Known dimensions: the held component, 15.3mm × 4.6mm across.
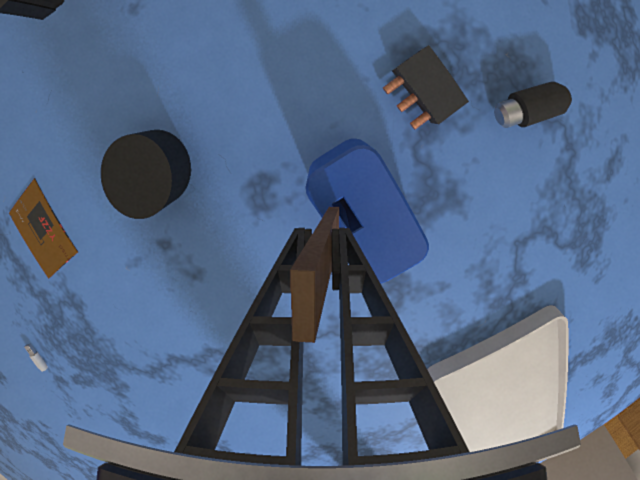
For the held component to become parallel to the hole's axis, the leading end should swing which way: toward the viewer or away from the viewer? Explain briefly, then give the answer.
If it were straight, the held component would be seen about 20° from end-on
It's seen about 11° from end-on
Its back end leans 20 - 11 = 9° toward the viewer, so its leading end points away from the viewer
Final answer: Toward
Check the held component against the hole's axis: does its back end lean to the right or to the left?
Left
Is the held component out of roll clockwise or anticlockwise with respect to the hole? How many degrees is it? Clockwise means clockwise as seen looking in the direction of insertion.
33 degrees clockwise
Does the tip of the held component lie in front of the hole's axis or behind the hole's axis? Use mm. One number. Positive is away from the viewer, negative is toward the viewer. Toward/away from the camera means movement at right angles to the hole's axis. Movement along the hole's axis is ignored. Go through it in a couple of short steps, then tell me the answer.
Leading end at [333, 223], hole at [347, 215]
Gap along the axis ≈ 2.4 mm
Pushed straight in, it lands at [333, 221]
Its miss has a component of 3.3 px away from the viewer
Scale that way ≈ 2.03 px/mm
Offset = 3.3 / 2.03 = 1.6 mm
Final answer: +1.6
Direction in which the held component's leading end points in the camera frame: [0.10, -0.25, 0.96]
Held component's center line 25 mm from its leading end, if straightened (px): [336, 244]
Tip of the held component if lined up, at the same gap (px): [347, 217]
